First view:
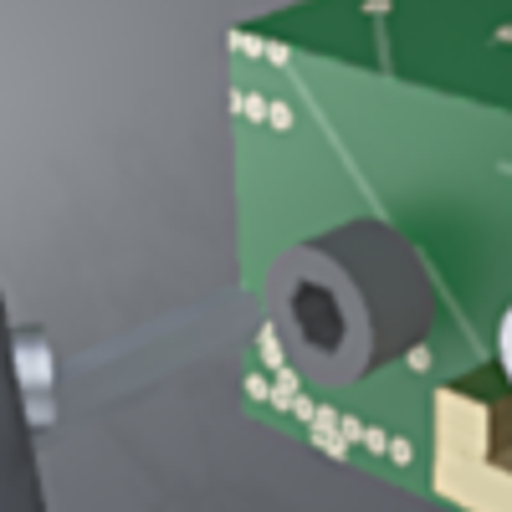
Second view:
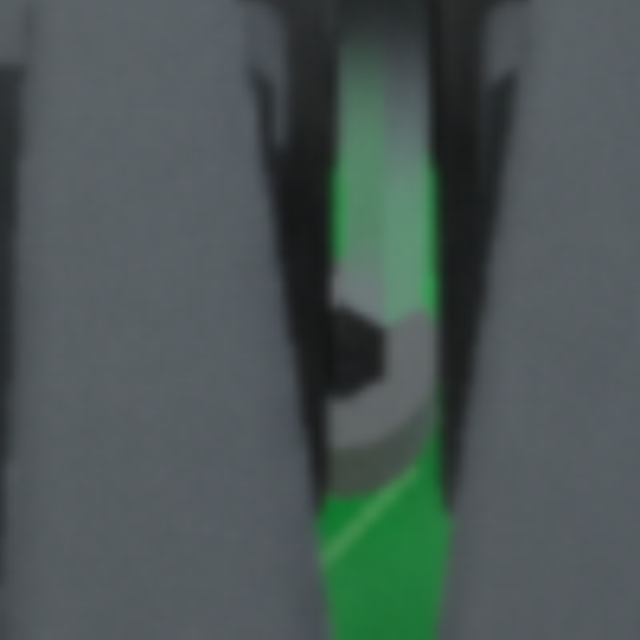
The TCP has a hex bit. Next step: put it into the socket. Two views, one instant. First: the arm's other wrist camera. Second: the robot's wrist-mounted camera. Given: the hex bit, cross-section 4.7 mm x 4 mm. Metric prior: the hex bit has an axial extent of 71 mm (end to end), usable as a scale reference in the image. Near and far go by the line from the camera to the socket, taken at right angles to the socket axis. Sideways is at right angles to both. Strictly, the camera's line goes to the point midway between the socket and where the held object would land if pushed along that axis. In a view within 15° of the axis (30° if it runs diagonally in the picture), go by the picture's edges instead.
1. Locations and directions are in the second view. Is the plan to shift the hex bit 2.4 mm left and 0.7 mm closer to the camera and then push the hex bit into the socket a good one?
Yes. It's already straight, so go ahead.
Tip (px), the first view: x=245, y=313
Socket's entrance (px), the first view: x=316, y=317
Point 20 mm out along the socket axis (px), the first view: x=100, y=420
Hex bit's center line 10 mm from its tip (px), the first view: x=138, y=364
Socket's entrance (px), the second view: x=341, y=350
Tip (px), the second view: x=385, y=285
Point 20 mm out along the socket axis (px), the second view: x=337, y=171
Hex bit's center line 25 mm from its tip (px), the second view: x=384, y=50
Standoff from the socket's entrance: 6.1 mm
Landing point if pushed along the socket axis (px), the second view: x=385, y=337
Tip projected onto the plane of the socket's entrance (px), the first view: x=308, y=283
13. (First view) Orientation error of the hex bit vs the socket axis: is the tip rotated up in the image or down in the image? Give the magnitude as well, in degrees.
Up, 0.5°
